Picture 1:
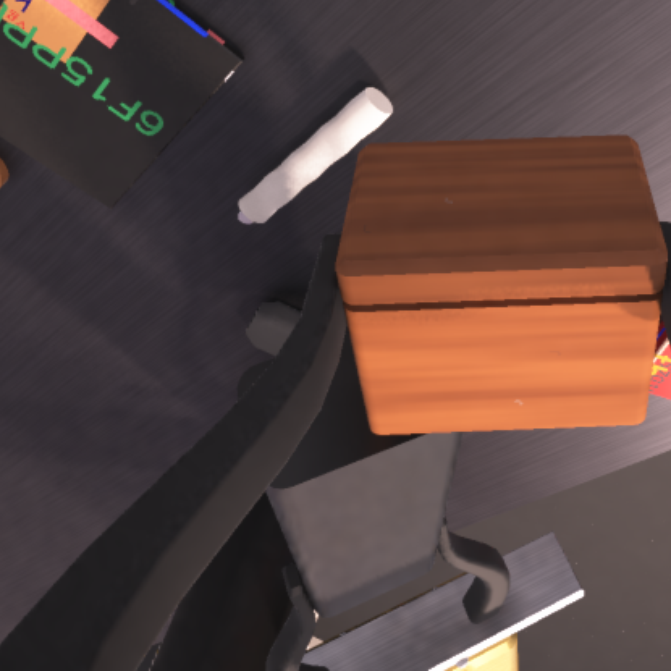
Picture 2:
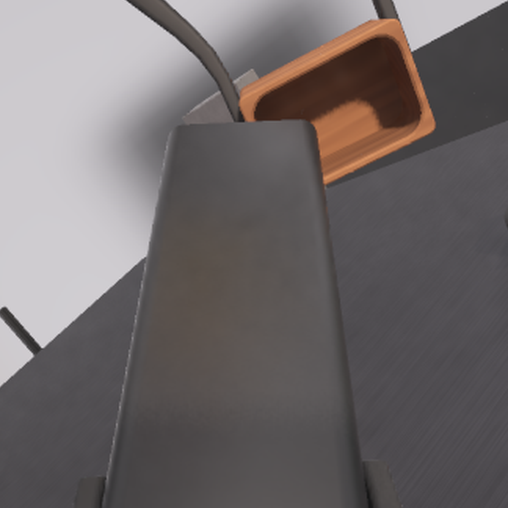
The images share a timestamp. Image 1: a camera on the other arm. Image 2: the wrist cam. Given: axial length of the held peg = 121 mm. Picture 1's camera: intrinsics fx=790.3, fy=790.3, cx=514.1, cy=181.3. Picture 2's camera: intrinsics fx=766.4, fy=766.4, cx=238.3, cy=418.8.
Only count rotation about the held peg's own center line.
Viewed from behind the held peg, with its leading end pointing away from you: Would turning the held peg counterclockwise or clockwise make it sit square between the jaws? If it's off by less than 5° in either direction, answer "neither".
neither

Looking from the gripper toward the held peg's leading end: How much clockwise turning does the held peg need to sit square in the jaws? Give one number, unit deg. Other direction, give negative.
1
